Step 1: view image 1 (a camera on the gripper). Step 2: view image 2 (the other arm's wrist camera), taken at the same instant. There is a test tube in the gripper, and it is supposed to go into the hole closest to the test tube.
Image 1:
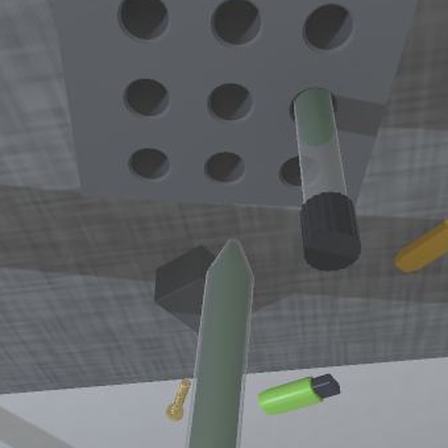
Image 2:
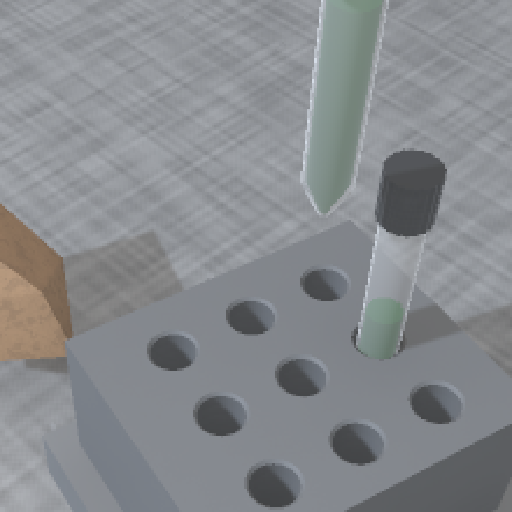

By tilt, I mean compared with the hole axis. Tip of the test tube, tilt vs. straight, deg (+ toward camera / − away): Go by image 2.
-8°

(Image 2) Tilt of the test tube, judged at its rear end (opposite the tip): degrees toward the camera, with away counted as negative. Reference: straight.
8°

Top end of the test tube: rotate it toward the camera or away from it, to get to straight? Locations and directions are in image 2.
Away
